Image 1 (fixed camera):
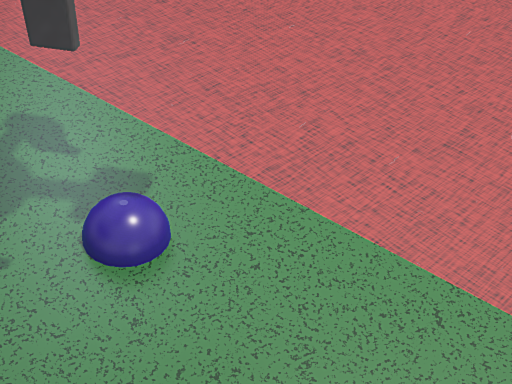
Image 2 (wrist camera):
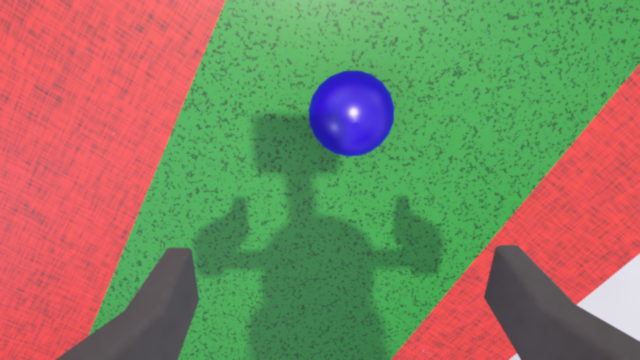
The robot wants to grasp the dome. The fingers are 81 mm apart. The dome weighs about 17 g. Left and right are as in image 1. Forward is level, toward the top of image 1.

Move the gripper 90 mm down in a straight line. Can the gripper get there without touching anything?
Yes.
